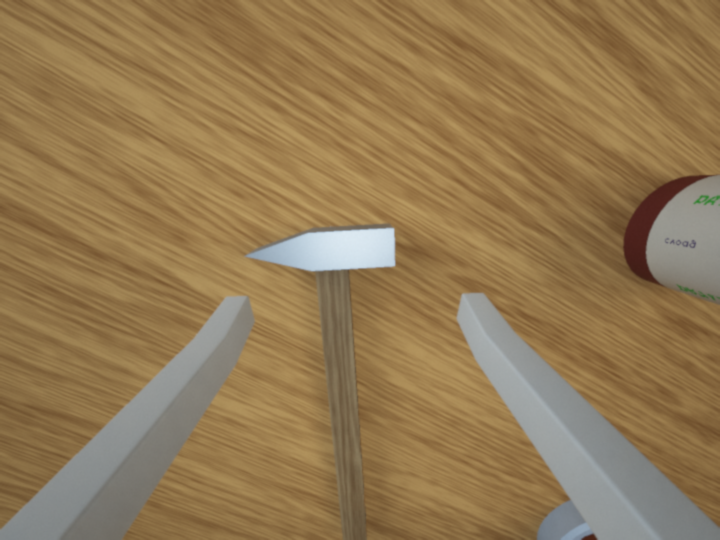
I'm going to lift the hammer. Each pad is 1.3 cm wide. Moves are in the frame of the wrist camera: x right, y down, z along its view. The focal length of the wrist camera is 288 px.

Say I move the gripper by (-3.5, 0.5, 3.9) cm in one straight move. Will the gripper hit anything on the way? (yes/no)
no

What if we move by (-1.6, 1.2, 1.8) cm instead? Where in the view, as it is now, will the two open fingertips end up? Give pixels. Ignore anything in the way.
(231, 330) and (409, 328)

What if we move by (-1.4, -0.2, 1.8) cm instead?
(235, 299) and (415, 297)

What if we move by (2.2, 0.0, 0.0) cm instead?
(308, 309) and (514, 306)

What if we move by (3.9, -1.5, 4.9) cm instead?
(354, 271) and (498, 269)

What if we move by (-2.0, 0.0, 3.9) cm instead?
(241, 299) and (396, 297)

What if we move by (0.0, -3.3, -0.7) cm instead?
(244, 221) and (465, 219)
